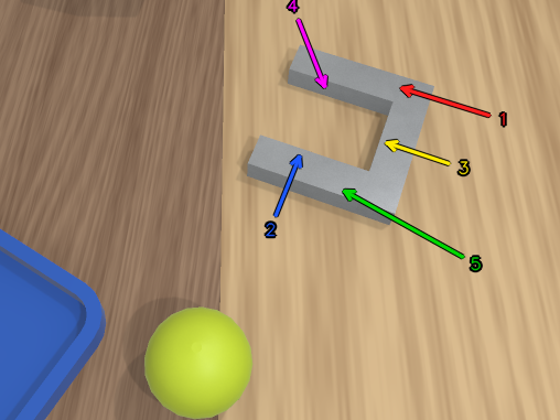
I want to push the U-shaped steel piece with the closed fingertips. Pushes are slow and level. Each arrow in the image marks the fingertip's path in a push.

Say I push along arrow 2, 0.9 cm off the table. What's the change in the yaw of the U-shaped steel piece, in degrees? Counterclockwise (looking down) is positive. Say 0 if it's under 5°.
-10
